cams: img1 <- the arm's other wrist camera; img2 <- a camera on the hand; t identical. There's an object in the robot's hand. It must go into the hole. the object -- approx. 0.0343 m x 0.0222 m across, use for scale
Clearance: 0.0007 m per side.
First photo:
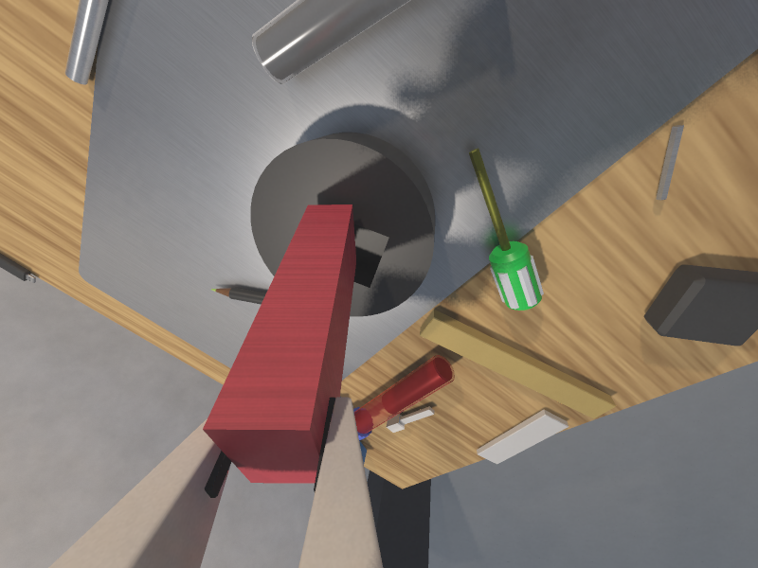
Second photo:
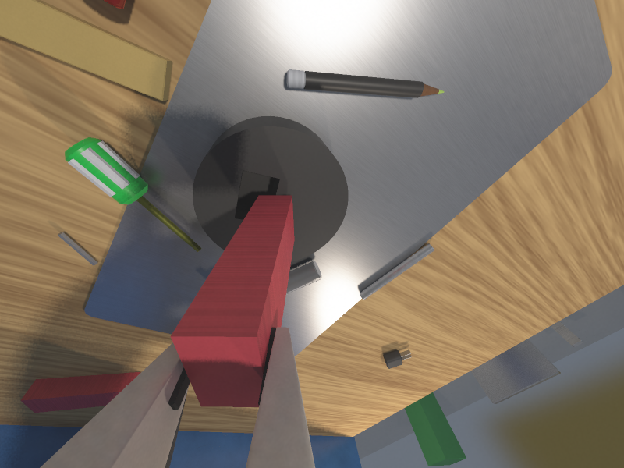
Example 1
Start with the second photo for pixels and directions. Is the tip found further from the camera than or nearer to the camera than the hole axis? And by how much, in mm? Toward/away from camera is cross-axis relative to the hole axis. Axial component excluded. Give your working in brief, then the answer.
The second photo: tip at [277, 218], hole at [256, 199]
The first photo: tip at [333, 234], hole at [359, 256]
Let g be the gap along the axis, d the offset away from the second photo's camera, and s the offset to the right in the second photo
s ≈ 13.8 mm
In the second photo it looks 12.2 mm out along the axis: 0.45 g + 0.89 d - 0.08 s = 12.2
In the first photo it looks -3.9 mm out along the axis: 0.51 g - 0.8 d + 0.31 s = -3.9
Solving: g = 4.1 mm, d = 12.9 mm
So: Further, 12.9 mm
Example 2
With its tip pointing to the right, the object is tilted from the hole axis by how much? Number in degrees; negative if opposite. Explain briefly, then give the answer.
Tip at [277, 218]
50 mm back along its center line: [263, 260]
If it were straight, that would be at [281, 268]
The difference has a component of 17.9 px to the left
At about 1.95 px/mm, that's 17.9 / 1.95 = 9.2 mm
Its back end leans asin(9.2 / 50) = 11° that way, so its tip points to the right
So: 11
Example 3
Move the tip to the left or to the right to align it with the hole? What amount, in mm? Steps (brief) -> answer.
Tip at [277, 218], hole at [256, 199]
Gap along the axis ≈ 4.2 mm
Pushed straight in, it lands at [277, 215]
Its miss has a component of 20.4 px to the right
Scale that way ≈ 1.47 px/mm
Offset = 20.4 / 1.47 = 13.9 mm
So: Left, 13.9 mm
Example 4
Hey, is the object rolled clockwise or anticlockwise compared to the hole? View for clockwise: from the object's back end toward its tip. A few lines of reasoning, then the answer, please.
Across its tip, its midline runs from [261, 218] to [293, 218]
Matched to the hole, that would run from [261, 214] to [292, 223]
So it's rolled about 18° anticlockwise
So: Anticlockwise
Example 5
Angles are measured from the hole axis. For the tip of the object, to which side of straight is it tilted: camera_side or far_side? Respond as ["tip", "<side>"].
["tip", "far_side"]
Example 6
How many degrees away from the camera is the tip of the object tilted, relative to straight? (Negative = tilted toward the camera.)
6°
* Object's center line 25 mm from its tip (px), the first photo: [326, 261]
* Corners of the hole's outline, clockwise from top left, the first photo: [347, 221], [389, 237], [369, 288], [333, 274]
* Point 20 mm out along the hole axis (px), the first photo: [350, 274]
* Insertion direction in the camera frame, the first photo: [0.18, -0.53, 0.83]
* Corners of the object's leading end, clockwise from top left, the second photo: [258, 195], [292, 195], [294, 240], [264, 240]
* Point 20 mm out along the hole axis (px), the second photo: [255, 214]
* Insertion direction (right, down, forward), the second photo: [-0.16, -0.57, 0.80]
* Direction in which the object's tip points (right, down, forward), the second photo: [0.01, -0.48, 0.88]
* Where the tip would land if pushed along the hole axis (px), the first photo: [336, 231]
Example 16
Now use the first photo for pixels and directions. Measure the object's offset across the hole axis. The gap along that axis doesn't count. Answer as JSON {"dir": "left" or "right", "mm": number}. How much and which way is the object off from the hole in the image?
{"dir": "left", "mm": 12.6}
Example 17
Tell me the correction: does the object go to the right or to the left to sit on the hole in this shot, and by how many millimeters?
To the right, 12.6 millimeters
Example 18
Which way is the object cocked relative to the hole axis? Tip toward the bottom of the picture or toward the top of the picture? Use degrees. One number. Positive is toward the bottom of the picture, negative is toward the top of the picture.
-7
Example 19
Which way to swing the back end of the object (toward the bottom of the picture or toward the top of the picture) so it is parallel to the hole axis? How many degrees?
Up, 7°
